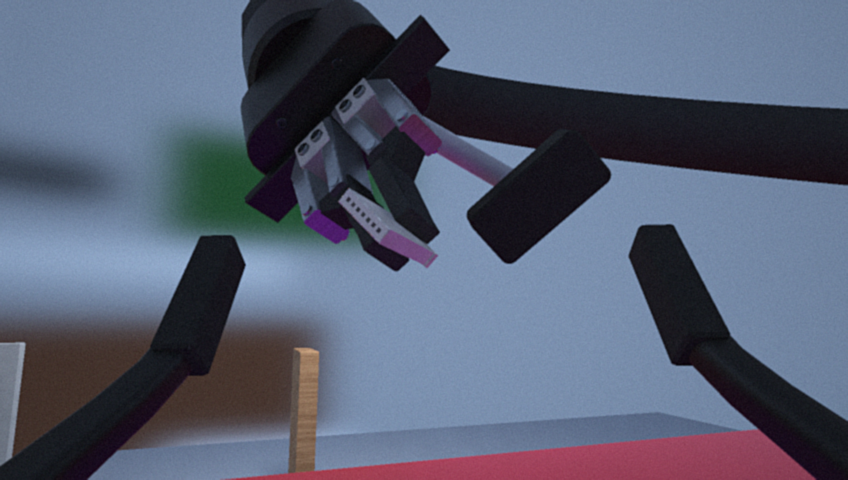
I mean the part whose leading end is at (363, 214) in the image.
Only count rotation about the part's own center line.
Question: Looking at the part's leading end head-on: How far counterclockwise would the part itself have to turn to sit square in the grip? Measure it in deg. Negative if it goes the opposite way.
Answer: -9

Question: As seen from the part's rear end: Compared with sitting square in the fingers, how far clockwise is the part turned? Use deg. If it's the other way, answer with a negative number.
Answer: 9

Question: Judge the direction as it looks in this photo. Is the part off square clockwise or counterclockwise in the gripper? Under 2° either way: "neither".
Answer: Counterclockwise
